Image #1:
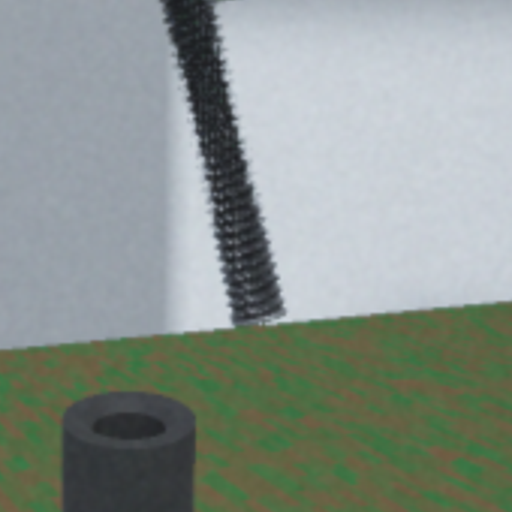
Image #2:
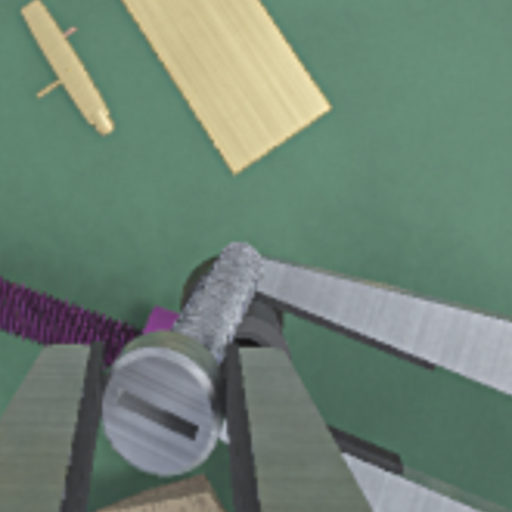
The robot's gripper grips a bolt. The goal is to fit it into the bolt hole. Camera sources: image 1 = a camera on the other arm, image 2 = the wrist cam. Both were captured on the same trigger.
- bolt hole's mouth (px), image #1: [129, 418]
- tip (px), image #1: [259, 319]
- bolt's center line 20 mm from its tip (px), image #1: [214, 120]
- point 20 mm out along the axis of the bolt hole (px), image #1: [132, 210]
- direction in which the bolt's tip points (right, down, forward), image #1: [0.22, 0.97, -0.08]
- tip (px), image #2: [240, 265]
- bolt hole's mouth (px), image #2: [243, 368]
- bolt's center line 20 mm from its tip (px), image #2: [204, 330]
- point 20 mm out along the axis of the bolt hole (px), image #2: [254, 418]
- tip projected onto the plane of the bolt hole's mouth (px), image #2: [237, 254]
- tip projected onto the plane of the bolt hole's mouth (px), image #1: [257, 396]

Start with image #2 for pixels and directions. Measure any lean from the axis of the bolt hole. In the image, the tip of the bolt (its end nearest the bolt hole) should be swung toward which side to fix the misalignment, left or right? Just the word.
left

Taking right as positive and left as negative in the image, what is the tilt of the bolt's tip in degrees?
14.5°

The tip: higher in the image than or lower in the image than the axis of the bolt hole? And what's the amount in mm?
13.8 mm higher

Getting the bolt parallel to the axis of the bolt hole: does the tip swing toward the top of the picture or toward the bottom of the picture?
down

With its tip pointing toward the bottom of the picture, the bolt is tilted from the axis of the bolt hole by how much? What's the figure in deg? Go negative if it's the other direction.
-8.8

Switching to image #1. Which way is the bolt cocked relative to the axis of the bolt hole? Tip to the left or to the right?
right
